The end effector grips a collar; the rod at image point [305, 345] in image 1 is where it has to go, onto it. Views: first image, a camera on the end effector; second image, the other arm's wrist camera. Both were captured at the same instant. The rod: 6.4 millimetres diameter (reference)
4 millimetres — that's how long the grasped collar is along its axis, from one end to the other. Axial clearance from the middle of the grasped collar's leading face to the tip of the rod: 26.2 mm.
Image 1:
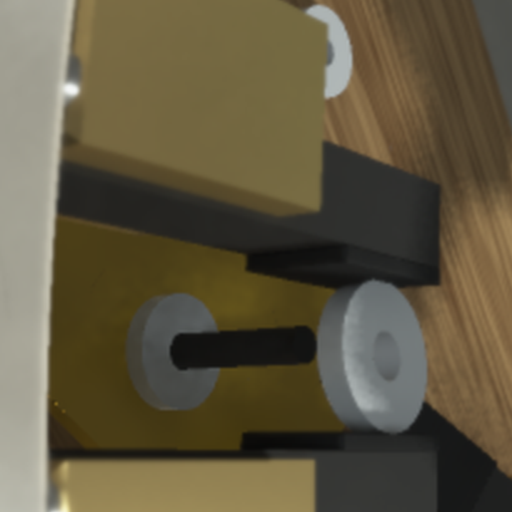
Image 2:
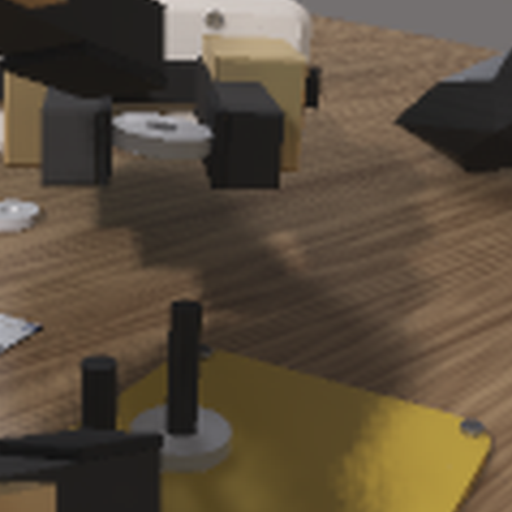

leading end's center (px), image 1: (360, 360)
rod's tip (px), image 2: (186, 306)
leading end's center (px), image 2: (159, 146)
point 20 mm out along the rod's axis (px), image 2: (190, 208)
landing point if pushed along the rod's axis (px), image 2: (155, 265)
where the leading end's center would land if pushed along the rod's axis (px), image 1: (215, 366)

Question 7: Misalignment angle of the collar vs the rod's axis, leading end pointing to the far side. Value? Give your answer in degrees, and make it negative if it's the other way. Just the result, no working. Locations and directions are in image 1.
-1

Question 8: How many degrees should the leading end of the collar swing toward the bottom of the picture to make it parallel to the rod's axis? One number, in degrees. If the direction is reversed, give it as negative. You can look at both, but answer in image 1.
-5

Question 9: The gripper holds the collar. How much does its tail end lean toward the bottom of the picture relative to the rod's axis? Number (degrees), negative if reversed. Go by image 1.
-5

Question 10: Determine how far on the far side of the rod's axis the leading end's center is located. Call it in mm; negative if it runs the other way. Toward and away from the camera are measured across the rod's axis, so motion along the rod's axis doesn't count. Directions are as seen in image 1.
-23

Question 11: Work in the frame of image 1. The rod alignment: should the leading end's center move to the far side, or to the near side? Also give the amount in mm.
23 mm to the far side

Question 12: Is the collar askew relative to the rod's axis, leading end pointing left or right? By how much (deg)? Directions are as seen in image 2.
5° left

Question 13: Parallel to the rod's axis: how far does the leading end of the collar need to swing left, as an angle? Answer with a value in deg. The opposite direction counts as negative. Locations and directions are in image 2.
-5
